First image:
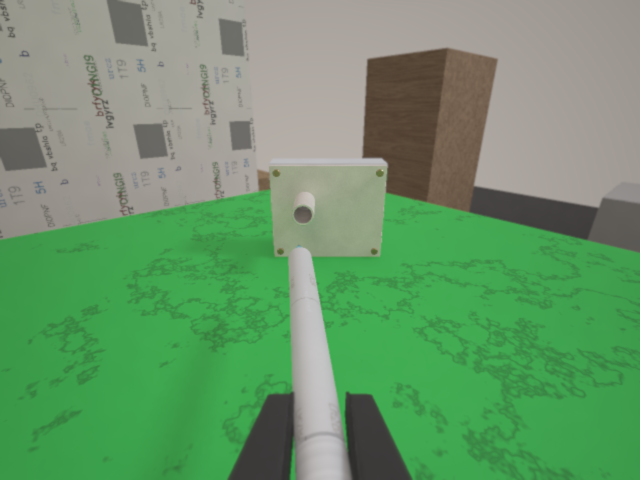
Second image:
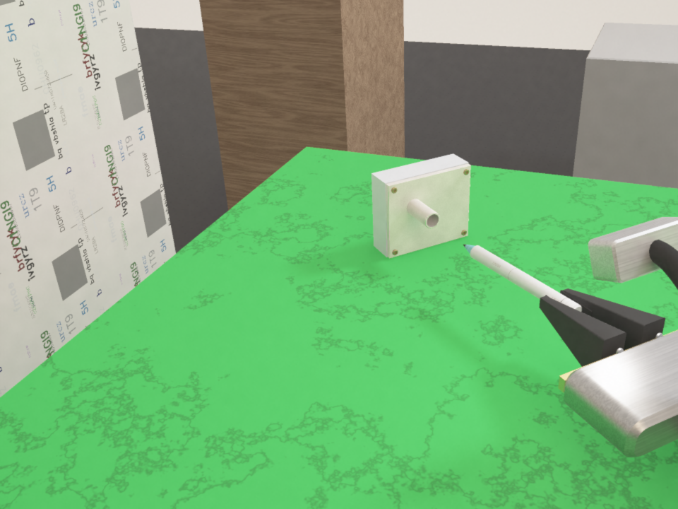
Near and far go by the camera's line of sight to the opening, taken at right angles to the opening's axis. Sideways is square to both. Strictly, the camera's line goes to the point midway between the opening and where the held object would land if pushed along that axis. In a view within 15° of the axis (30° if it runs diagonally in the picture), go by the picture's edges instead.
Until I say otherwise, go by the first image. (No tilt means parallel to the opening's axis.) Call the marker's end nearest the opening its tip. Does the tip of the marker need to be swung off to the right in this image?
Yes.
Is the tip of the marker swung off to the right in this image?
No.
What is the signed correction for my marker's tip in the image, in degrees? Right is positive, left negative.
6°
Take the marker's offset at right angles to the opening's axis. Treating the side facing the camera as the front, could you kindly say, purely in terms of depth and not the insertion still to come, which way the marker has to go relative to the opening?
Toward the front
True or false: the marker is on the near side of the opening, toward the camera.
False
